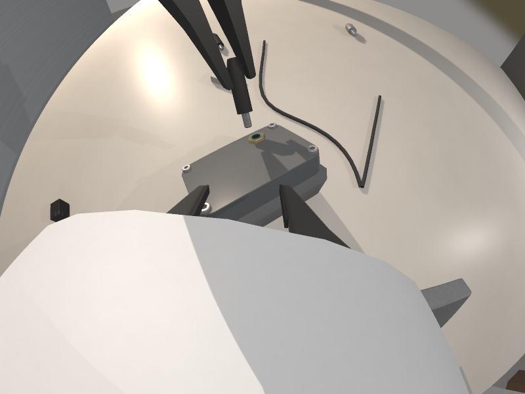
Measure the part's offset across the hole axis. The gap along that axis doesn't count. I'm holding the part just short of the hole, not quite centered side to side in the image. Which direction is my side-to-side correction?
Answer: Rightward.

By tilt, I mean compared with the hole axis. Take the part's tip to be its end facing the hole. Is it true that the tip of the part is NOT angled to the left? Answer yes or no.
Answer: no

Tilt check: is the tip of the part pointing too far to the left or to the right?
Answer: left

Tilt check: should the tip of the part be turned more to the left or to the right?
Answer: right

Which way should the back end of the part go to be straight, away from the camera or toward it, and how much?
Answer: Toward the camera, 15 degrees.

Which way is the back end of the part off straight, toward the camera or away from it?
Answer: Away from the camera, by 15°.
